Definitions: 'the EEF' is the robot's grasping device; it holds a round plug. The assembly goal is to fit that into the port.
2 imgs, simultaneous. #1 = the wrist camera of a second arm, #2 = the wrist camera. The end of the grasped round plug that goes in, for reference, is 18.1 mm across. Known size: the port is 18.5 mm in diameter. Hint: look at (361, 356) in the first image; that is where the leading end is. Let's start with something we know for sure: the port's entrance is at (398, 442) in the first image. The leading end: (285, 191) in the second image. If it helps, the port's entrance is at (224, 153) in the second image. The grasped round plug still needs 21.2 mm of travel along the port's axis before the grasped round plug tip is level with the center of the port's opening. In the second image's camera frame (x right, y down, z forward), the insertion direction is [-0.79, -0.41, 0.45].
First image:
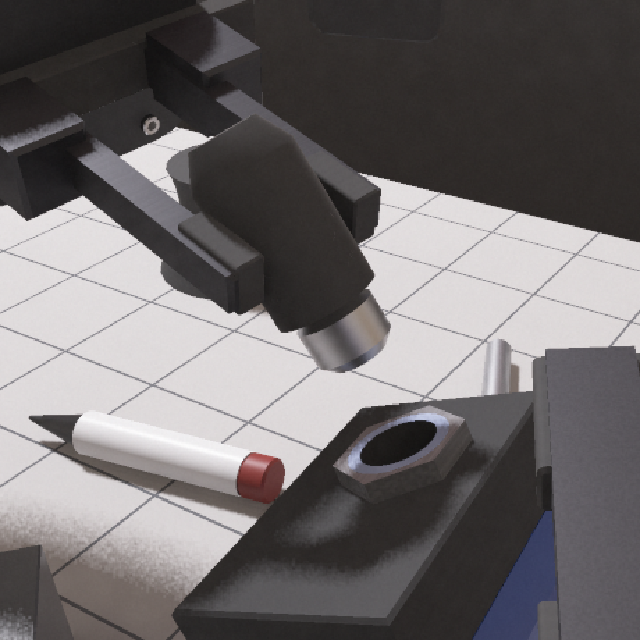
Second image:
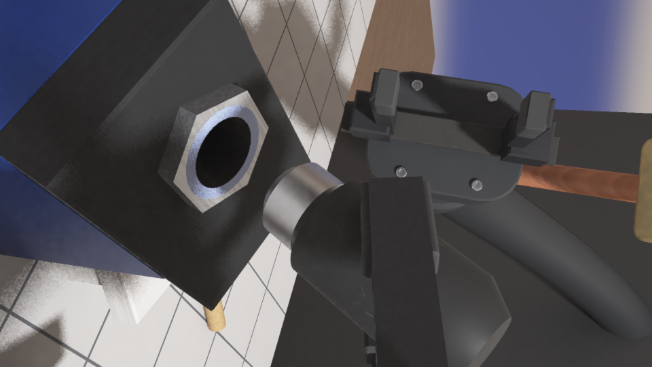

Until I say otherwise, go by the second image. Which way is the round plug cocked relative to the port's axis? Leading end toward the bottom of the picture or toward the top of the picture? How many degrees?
9° up
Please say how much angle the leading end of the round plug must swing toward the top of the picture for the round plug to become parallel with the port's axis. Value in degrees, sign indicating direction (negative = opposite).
-9
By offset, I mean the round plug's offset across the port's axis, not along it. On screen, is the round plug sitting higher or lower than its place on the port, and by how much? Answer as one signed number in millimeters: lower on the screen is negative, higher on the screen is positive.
-1.0 mm
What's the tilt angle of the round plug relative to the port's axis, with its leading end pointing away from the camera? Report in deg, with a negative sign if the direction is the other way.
0
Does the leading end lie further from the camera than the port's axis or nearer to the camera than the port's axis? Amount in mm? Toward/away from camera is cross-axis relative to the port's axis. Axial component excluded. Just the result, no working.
2.6 mm nearer
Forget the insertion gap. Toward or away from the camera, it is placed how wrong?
Too much toward the camera
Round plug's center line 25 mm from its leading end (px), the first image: (298, 256)
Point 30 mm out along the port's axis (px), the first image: (346, 324)
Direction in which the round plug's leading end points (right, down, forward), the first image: [0.47, 0.80, 0.38]
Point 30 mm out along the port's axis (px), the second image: (324, 206)
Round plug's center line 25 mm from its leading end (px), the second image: (370, 258)
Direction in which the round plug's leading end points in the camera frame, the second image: [-0.71, -0.54, 0.45]
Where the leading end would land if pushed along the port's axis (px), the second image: (216, 153)
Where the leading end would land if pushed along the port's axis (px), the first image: (396, 437)
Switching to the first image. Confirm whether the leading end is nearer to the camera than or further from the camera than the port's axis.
Further
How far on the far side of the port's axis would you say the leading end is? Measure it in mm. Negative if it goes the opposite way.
2.8
